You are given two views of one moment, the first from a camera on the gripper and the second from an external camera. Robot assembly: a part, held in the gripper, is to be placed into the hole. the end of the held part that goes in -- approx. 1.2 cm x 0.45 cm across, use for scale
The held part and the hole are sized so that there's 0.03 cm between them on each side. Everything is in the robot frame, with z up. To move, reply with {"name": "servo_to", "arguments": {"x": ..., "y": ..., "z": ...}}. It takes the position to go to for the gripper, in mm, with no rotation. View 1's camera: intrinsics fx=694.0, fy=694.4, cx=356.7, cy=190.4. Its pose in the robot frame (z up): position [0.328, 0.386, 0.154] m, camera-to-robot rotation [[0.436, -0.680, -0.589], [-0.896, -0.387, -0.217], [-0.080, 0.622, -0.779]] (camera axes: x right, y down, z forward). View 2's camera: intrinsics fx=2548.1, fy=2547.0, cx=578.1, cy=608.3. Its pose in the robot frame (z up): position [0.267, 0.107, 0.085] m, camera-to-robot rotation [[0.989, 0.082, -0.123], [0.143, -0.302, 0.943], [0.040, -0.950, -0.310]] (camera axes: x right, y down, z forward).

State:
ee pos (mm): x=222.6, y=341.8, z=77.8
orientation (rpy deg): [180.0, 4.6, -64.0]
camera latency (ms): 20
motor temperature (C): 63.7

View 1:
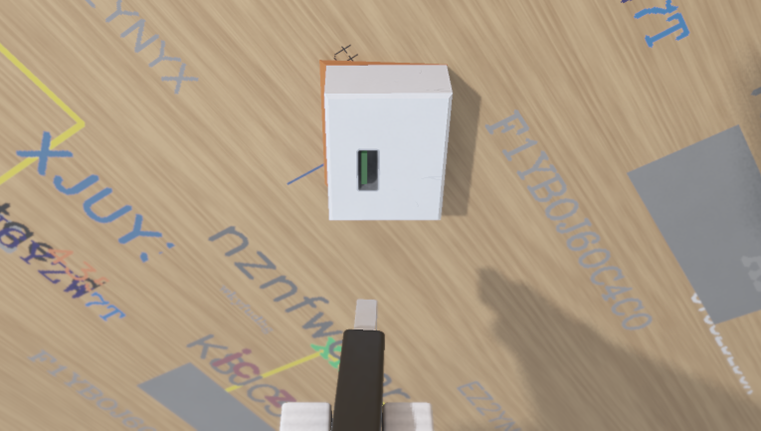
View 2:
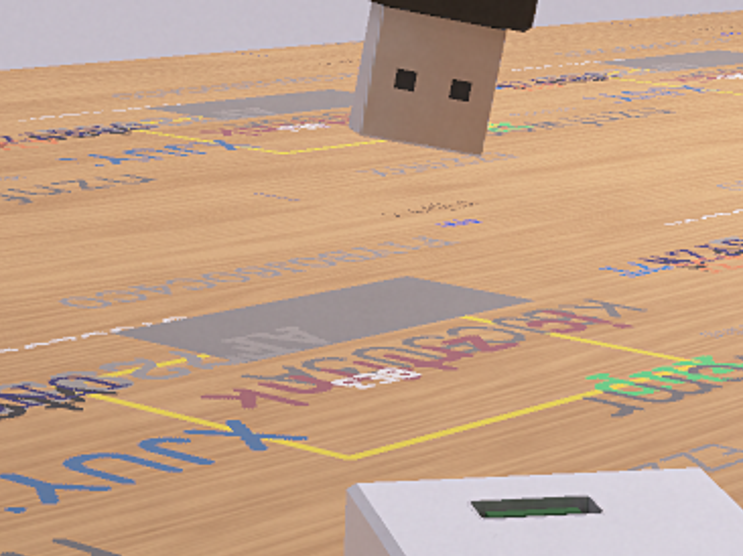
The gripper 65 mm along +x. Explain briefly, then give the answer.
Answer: Now at x=222.6, y=341.8, z=77.8
Move by x=65.0, y=0.0, z=0.0
x: 222.6 + 65.0 = 287.6
y: 341.8 + 0.0 = 341.8
z: 77.8 + 0.0 = 77.8
So: {"name": "servo_to", "arguments": {"x": 287.6, "y": 341.8, "z": 77.8}}
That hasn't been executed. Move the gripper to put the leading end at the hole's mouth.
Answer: {"name": "servo_to", "arguments": {"x": 234.0, "y": 350.0, "z": 41.4}}
